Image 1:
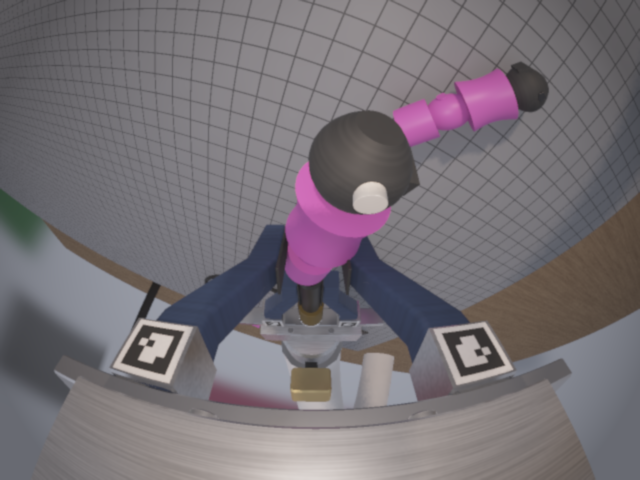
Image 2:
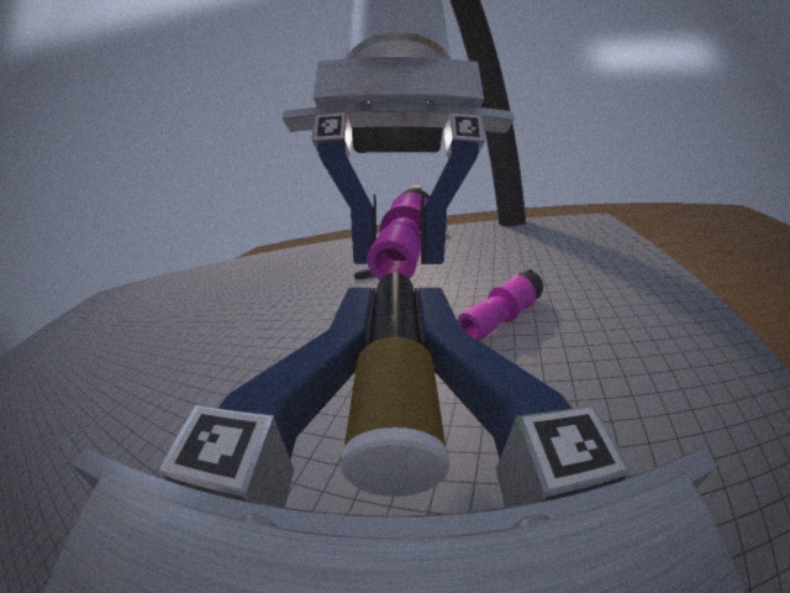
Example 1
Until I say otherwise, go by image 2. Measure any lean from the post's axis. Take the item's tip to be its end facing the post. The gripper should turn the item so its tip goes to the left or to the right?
So the tip goes to the right.
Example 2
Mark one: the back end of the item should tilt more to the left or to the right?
left
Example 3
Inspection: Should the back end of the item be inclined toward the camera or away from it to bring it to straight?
The back end should be inclined 9° away from the camera.
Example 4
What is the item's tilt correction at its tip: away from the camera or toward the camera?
The tip needs 9° toward the camera.
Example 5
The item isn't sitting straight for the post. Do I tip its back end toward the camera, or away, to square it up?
Away
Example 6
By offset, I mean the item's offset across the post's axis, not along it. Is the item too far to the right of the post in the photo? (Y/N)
N
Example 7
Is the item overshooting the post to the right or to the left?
left
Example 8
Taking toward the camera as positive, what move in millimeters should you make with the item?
-1.8 mm
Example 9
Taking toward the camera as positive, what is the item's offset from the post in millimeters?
1.8 mm
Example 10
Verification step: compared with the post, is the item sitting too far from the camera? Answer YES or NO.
NO
